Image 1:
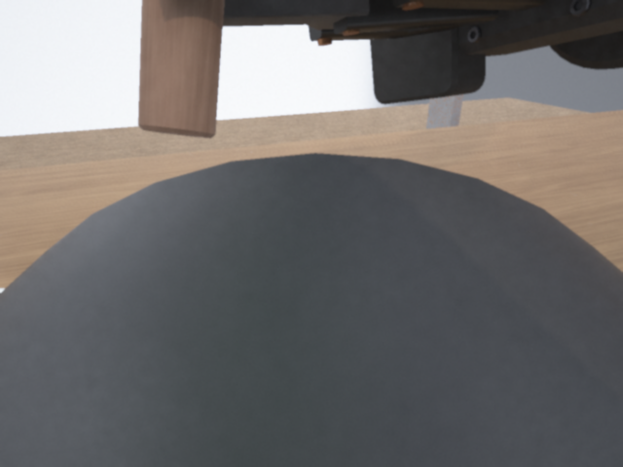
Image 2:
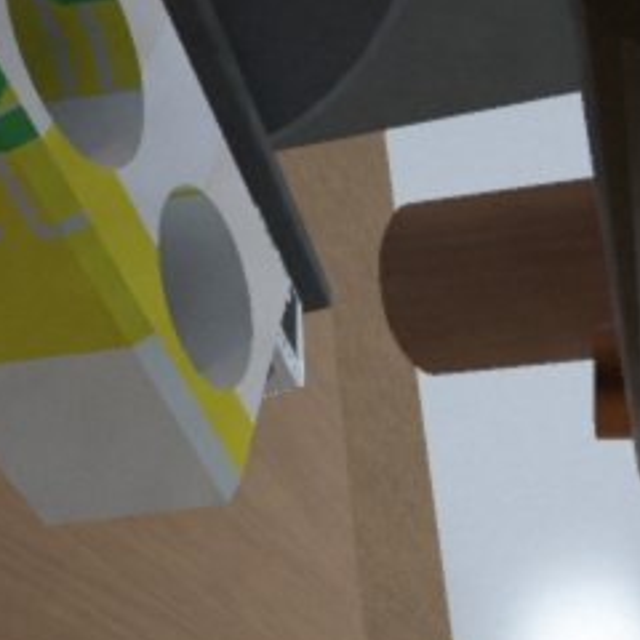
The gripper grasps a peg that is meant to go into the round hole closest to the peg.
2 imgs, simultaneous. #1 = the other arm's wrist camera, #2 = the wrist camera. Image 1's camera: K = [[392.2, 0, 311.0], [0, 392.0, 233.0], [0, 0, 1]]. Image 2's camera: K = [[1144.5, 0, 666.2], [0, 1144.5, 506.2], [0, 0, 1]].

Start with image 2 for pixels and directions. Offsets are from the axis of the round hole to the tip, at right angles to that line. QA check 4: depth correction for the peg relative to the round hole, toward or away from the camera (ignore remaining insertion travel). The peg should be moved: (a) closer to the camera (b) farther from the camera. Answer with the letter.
a
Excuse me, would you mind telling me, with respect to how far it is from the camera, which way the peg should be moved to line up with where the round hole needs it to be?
Nearer the camera
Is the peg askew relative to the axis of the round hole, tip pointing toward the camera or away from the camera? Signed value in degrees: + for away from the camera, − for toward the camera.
12.5
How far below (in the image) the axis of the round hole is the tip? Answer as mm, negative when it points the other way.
2.4
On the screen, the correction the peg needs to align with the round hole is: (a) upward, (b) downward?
(a) upward
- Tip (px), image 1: [177, 134]
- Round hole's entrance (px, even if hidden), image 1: [217, 201]
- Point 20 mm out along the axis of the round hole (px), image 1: [208, 110]
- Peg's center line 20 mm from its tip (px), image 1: [182, 30]
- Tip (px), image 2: [416, 291]
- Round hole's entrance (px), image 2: [209, 289]
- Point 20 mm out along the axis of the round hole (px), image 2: [444, 259]
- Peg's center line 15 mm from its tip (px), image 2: [574, 272]
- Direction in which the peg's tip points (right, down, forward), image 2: [-0.96, 0.06, 0.26]
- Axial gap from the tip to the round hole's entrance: 15.6 mm
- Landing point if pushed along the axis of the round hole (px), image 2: [245, 313]
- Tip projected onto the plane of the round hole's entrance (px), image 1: [187, 206]
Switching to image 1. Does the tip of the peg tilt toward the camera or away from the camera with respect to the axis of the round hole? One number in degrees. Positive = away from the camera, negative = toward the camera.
-7.8
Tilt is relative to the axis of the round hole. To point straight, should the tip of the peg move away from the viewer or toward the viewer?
away
